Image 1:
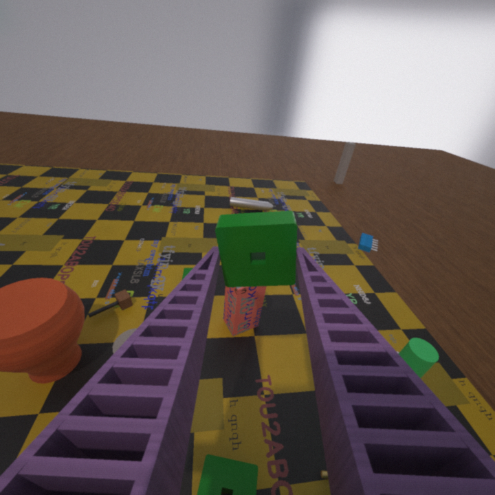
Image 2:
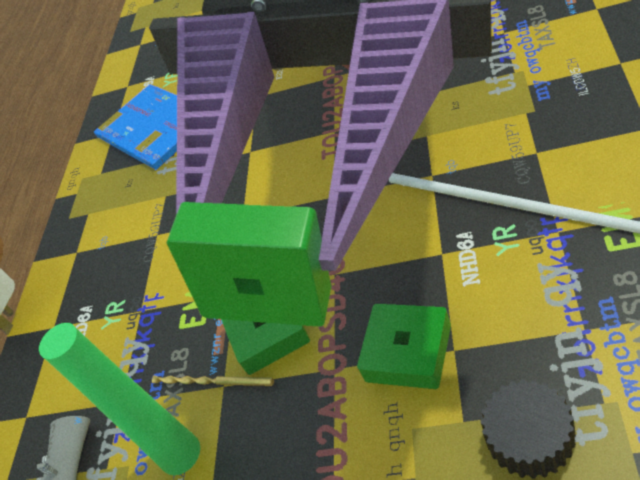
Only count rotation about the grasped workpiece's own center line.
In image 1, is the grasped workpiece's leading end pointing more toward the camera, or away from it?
away
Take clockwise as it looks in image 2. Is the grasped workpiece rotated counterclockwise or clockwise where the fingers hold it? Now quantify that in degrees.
clockwise, 4 degrees
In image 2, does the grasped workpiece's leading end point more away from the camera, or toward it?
toward
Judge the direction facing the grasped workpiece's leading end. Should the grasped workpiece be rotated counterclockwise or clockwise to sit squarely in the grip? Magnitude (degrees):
counterclockwise, 4 degrees
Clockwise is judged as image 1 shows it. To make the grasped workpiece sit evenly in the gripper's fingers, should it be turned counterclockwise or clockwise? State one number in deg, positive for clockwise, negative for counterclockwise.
4
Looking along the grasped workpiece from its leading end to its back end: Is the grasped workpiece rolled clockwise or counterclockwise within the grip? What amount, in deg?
clockwise, 4 degrees
